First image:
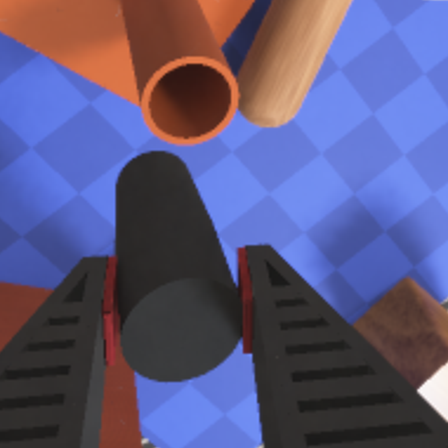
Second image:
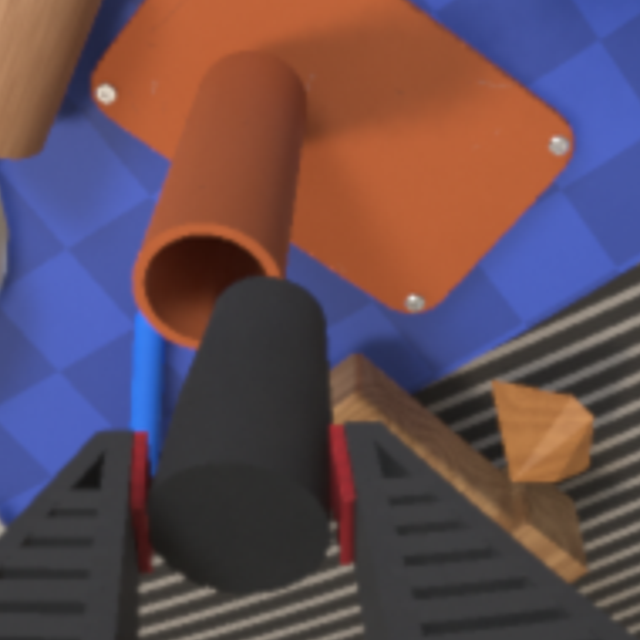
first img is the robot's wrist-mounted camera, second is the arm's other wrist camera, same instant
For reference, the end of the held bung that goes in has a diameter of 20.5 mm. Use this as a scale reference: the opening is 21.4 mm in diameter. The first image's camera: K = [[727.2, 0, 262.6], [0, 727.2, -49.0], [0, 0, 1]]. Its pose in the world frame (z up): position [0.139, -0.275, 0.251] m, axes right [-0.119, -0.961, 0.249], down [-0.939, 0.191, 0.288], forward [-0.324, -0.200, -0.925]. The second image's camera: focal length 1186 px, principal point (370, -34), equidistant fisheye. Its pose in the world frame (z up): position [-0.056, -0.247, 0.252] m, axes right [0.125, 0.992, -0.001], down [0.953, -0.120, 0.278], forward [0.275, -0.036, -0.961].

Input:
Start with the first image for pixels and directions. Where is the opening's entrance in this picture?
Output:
(190, 101)

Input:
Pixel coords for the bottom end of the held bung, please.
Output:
(153, 183)

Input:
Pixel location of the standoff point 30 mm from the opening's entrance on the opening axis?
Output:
(212, 167)

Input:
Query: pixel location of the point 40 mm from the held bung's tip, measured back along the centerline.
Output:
(180, 313)

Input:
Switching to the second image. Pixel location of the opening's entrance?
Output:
(207, 289)

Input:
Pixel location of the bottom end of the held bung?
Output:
(269, 324)

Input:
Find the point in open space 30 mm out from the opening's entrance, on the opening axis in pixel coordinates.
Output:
(181, 397)

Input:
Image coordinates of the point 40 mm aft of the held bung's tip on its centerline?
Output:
(240, 508)

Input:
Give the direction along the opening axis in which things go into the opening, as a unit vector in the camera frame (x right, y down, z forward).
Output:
[0.00, -0.28, 0.96]

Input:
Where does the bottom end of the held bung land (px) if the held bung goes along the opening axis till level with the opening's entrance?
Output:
(279, 251)

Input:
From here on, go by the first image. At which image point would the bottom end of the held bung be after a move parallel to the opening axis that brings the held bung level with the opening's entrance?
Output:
(144, 133)

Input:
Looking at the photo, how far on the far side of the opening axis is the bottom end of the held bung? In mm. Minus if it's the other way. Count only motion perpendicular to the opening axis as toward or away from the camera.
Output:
+5.2

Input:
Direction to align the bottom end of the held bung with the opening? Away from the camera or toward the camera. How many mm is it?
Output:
Toward, 5.2 mm

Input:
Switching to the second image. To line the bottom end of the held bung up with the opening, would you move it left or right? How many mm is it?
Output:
Left, 10.4 mm

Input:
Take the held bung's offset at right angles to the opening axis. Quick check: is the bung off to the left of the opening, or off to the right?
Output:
It's off to the right.
